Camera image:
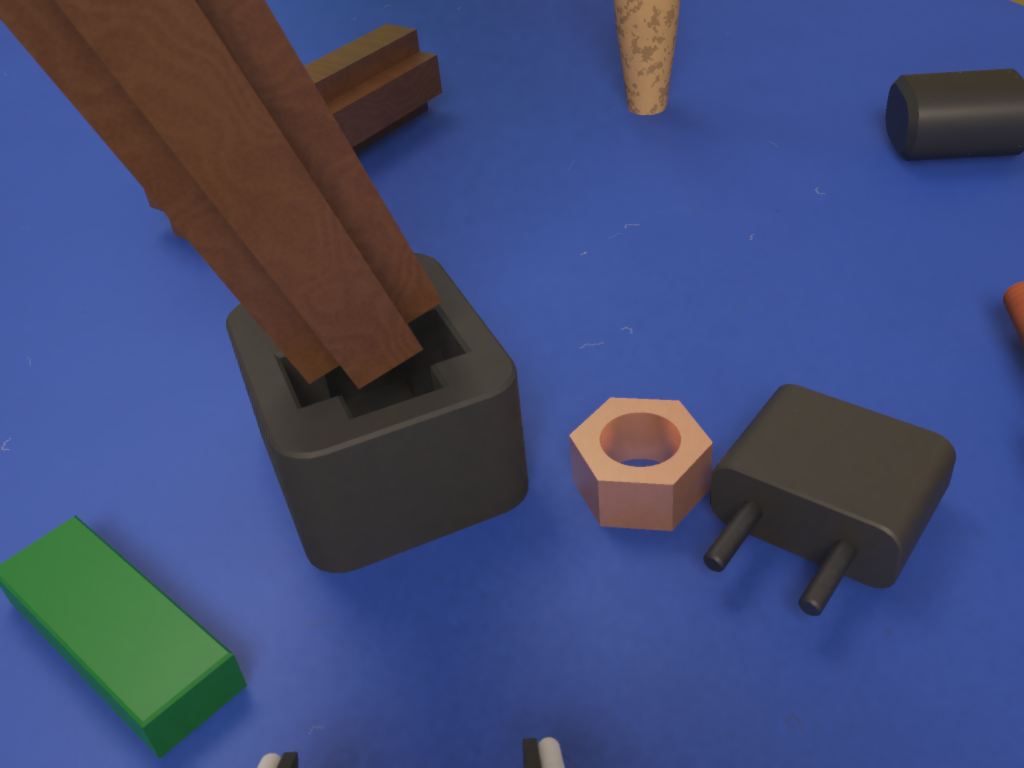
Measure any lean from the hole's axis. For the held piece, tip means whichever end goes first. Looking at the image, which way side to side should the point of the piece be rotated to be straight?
Left
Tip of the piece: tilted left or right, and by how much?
Right by 16.2°
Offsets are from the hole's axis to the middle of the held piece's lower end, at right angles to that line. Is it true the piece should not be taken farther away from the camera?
No
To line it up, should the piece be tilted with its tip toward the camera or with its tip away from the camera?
Tilt it 12.4° with its tip toward the camera.
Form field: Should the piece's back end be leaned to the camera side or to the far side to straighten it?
The back end should be leaned 12.4° to the far side.
